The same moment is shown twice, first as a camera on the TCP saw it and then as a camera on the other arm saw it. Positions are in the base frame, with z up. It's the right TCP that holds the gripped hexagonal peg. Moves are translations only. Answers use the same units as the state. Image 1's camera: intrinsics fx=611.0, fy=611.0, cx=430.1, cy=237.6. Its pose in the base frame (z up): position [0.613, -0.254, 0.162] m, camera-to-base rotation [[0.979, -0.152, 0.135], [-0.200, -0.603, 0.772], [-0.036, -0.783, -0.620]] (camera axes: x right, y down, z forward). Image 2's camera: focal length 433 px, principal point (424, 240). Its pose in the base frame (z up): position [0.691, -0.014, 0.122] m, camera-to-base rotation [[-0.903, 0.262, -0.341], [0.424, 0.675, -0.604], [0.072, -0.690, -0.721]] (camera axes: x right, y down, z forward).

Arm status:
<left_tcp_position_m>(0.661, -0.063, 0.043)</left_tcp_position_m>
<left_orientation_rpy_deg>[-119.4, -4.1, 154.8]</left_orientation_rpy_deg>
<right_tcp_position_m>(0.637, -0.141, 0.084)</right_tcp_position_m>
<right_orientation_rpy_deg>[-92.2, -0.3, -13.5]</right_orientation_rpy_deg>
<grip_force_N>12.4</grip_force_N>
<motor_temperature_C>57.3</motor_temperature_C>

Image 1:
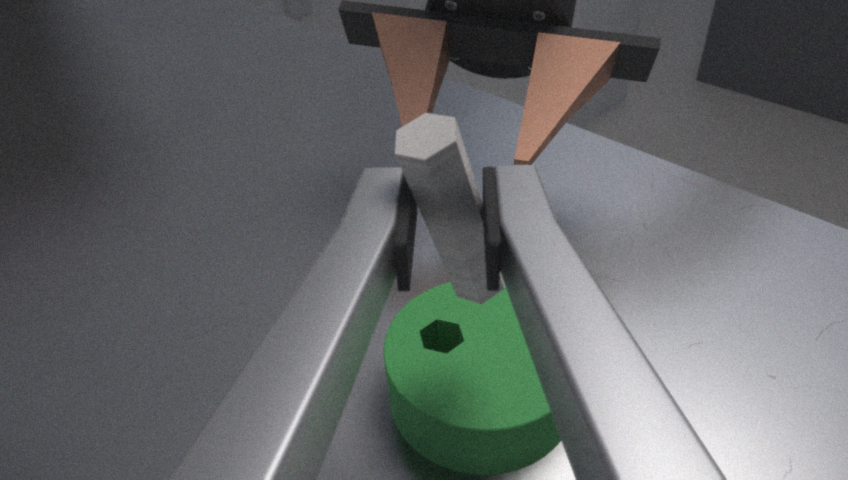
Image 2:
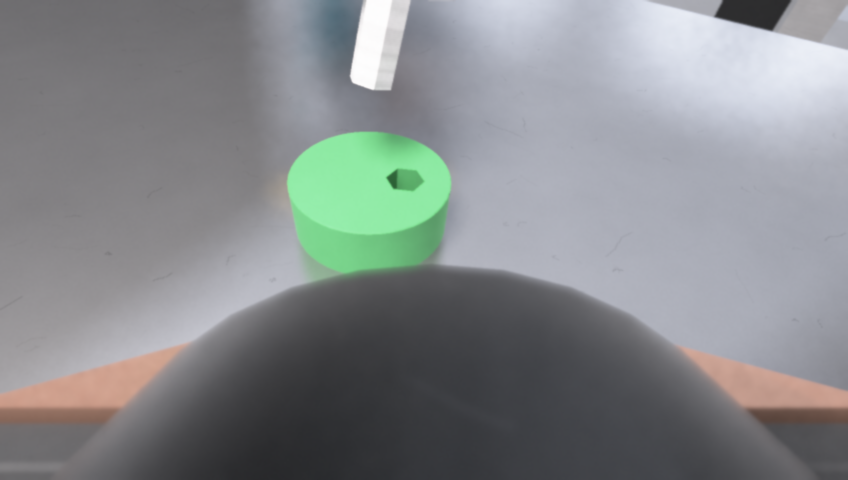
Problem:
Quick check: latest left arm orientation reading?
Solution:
[-119.4, -4.1, 154.8]
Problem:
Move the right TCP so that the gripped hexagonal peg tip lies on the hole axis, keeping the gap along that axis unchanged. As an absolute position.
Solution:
(0.629, -0.128, 0.084)
